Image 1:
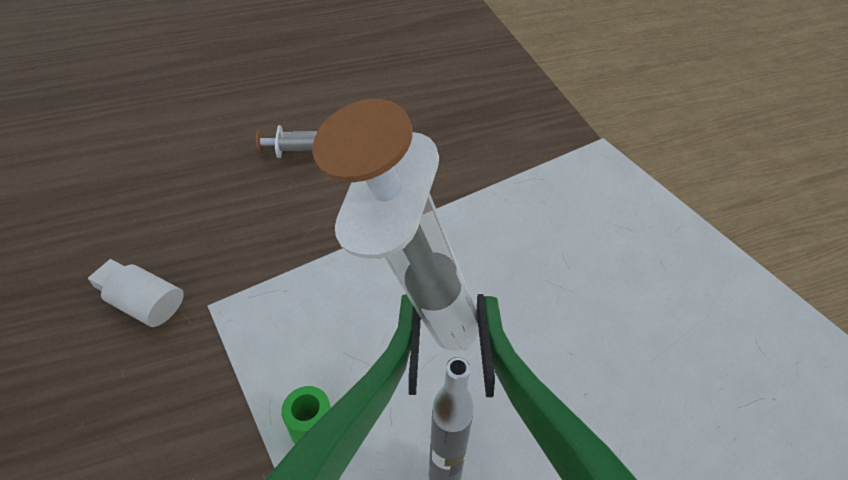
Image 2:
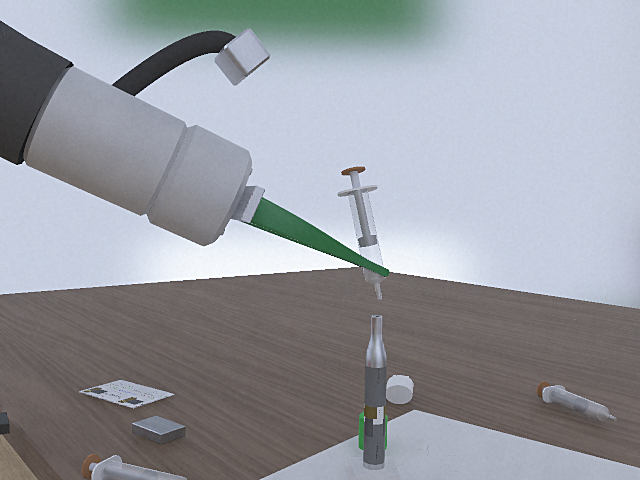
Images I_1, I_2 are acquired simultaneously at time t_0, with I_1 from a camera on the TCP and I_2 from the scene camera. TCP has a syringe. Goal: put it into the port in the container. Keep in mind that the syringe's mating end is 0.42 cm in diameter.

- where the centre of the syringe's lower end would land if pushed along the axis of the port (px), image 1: [462, 363]
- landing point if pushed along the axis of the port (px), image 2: [379, 316]
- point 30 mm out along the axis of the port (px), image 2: [377, 274]
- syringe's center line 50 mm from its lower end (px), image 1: [425, 266]
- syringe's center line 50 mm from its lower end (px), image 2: [365, 231]
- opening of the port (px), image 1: [458, 367]

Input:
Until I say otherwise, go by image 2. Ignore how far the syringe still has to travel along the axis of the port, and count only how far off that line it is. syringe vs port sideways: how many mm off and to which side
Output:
1.9 mm, right

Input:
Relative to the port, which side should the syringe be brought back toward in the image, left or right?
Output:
Left
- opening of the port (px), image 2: [376, 316]
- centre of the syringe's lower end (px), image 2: [379, 299]

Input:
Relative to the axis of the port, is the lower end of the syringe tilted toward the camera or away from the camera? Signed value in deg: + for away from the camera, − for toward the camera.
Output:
-11

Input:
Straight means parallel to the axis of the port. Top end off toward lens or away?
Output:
away
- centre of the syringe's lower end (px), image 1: [464, 345]

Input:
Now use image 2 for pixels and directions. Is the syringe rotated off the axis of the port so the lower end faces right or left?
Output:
right

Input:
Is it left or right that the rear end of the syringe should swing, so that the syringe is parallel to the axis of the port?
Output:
right
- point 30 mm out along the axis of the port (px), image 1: [464, 317]

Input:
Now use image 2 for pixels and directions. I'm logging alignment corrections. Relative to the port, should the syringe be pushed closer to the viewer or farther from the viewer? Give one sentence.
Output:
It should be pushed farther from the viewer.

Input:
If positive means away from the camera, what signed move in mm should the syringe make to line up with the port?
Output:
+0.8 mm

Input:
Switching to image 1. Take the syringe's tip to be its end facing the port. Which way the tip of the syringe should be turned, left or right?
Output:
It should be turned to the left.

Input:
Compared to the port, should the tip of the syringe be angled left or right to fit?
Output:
Left.
